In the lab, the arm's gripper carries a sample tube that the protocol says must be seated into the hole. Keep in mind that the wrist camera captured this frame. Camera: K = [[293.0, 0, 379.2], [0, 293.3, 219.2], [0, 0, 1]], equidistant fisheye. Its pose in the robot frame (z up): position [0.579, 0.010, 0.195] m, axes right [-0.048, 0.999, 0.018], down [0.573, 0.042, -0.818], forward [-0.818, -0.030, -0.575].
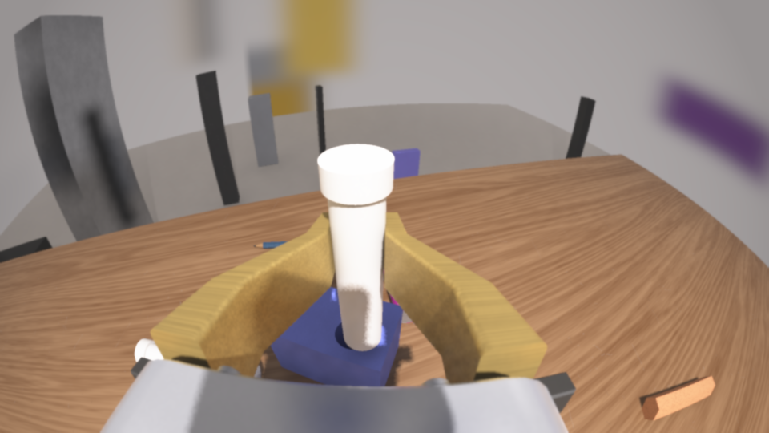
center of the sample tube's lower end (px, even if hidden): (362,335)
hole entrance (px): (353,333)
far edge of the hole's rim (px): (352,318)
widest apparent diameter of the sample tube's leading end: 34 px
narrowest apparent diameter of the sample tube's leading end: 28 px
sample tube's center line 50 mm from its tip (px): (359,273)
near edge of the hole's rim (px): (354,349)
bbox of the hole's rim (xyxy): [334, 318, 372, 349]
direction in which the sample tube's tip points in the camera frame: [-0.02, 0.82, 0.58]
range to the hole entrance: 17.2 cm
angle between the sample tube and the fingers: 75 deg
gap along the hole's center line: 4.3 mm
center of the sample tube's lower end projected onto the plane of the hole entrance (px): (362,340)
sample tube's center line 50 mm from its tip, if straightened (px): (359,273)

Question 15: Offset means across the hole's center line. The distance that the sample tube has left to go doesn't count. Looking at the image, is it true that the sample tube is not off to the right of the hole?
No

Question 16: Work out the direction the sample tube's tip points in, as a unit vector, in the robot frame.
[0.00, 0.00, -1.00]

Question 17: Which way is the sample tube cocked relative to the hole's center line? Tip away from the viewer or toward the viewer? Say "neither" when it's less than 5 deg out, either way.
neither

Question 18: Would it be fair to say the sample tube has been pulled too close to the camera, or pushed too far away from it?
pulled

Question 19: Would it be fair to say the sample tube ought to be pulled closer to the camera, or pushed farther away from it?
pushed

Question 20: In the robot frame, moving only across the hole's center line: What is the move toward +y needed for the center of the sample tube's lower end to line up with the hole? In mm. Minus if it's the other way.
-5.7

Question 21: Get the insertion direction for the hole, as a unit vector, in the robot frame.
[0.00, 0.00, -1.00]

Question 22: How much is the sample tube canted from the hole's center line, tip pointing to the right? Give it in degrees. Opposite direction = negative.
0

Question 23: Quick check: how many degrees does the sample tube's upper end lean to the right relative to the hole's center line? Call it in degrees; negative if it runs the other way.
0
